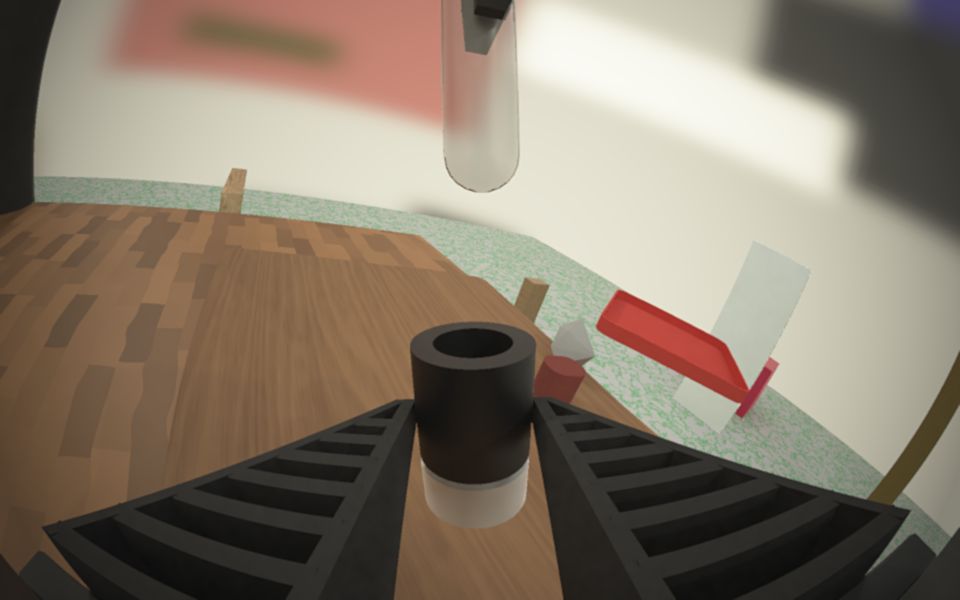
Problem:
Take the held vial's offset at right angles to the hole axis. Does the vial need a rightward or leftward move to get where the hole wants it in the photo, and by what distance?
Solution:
Leftward, 1.9 mm
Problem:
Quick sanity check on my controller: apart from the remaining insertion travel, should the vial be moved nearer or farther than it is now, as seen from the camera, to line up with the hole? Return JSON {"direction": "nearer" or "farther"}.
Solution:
{"direction": "nearer"}
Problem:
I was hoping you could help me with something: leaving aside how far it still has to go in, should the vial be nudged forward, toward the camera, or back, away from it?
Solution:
forward
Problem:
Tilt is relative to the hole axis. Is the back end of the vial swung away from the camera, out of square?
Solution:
No
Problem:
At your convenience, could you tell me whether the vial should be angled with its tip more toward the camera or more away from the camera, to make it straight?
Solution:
Toward
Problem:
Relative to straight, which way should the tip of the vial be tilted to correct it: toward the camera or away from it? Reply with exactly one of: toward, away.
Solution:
toward
